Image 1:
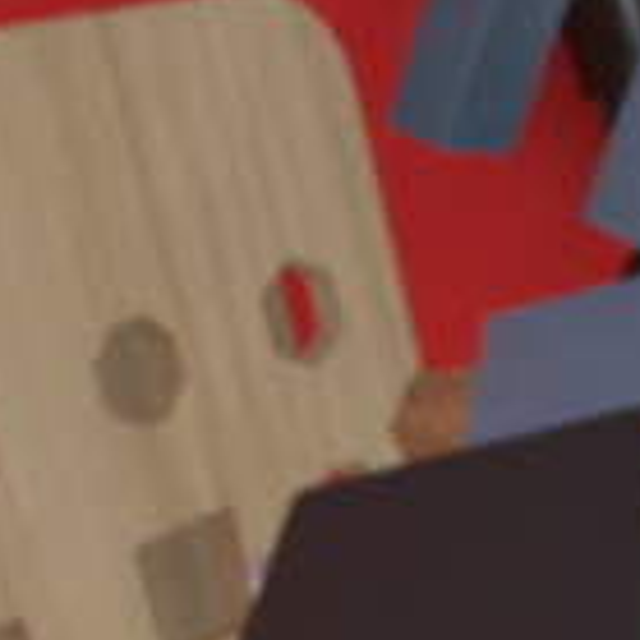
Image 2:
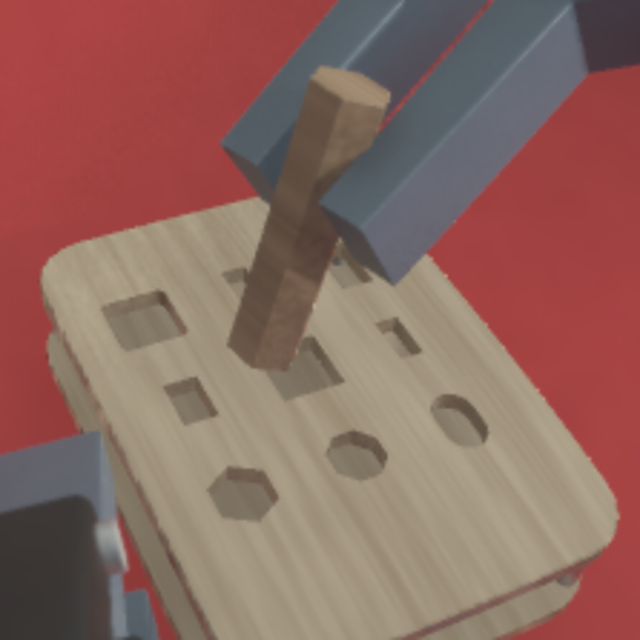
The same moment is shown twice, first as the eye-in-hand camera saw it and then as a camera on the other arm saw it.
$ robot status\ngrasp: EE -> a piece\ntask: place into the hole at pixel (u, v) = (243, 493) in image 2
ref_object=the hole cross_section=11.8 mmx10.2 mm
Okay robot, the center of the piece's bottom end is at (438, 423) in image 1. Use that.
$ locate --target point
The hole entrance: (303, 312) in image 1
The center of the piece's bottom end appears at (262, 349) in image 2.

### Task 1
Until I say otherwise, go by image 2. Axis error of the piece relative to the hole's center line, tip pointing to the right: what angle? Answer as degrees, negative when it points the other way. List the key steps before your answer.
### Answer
Tip at (262, 349)
30 mm back along its center line: (320, 180)
If it were straight, that would be at (279, 191)
The difference has a component of 39.5 px to the right
At about 7.64 px/mm, that's 39.5 / 7.64 = 5.2 mm
Its tail end leans asin(5.2 / 30) = 10° that way, so its tip points to the left
Answer: -10

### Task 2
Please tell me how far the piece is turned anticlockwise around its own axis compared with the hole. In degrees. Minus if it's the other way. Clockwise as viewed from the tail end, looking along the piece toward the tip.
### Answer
15

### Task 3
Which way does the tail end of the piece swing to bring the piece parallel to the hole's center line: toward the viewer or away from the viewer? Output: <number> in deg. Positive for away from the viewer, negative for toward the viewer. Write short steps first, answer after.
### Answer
Tip at (262, 349)
30 mm back along its center line: (320, 180)
If it were straight, that would be at (279, 191)
The difference has a component of 22.0 px away from the viewer
At about 4.51 px/mm, that's 22.0 / 4.51 = 4.9 mm
Its tail end leans asin(4.9 / 30) = 9° that way, so its tip points toward the viewer
Answer: -9

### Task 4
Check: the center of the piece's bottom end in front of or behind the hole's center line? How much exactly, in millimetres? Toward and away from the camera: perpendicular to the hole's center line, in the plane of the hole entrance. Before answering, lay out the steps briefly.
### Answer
Image 2: tip at (262, 349), hole at (243, 493)
Image 1: tip at (438, 423), hole at (303, 312)
Let g be the gap along the axis, d the offset away from image 2's camera, and s the offset to the right in image 2
s ≈ 0.0 mm
In image 2 it looks 21.9 mm out along the axis: 0.58 g + 0.81 d = 21.9
In image 1 it looks 11.1 mm out along the axis: 0.68 g - 0.26 d - 0.69 s = 11.1
Solving: g = 20.9 mm, d = 12.0 mm
Answer: Behind, 12.0 mm
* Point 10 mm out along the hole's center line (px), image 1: (374, 306)
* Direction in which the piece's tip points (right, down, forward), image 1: [-0.64, -0.07, 0.76]
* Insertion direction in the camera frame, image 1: [-0.79, 0.04, 0.61]
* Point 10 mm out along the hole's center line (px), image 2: (248, 455)
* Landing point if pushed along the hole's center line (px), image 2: (251, 435)
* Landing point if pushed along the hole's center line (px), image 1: (283, 428)
